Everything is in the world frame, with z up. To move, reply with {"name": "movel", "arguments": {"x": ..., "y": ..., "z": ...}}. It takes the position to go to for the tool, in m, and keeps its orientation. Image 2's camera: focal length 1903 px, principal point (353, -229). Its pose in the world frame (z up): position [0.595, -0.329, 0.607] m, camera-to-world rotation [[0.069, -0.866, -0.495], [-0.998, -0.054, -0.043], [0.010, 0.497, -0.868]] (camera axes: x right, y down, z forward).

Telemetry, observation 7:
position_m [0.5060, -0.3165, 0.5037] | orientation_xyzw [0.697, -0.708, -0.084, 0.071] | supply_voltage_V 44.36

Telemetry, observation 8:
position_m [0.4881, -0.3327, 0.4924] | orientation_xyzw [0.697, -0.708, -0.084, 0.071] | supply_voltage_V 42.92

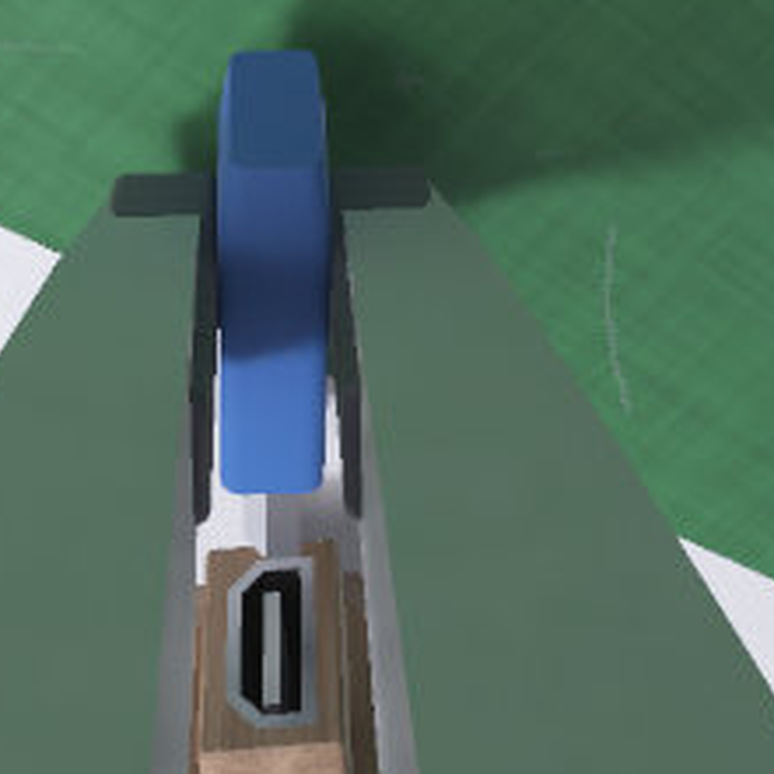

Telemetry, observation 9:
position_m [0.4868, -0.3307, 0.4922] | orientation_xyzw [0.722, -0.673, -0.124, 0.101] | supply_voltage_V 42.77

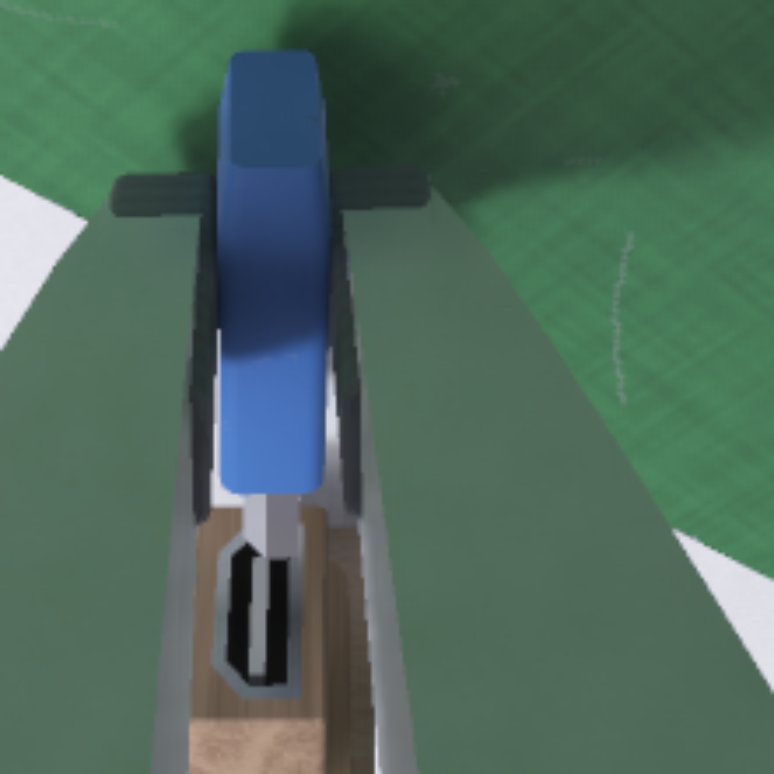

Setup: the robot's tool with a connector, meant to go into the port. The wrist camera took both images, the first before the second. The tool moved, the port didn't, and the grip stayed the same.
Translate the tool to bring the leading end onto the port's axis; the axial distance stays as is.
{"name": "movel", "arguments": {"x": 0.4867, "y": -0.3298, "z": 0.4975}}
